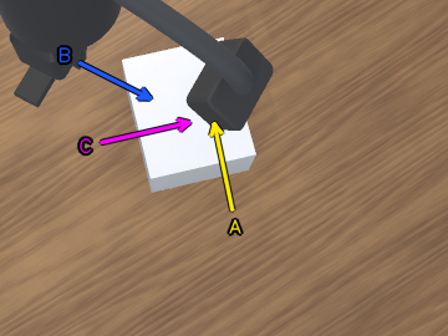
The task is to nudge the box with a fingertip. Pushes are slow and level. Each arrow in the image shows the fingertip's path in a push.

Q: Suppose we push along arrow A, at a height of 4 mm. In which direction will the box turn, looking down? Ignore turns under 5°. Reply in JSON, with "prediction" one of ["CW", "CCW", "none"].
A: {"prediction": "CCW"}
